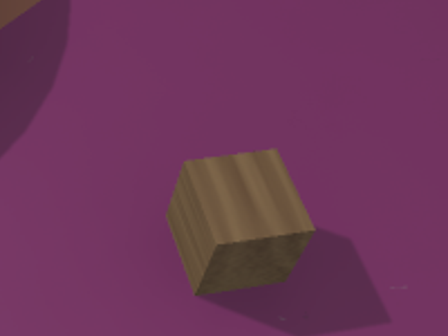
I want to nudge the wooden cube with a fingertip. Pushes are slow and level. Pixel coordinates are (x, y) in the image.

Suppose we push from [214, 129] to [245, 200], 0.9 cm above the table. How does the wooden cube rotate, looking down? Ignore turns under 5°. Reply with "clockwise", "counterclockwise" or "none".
clockwise
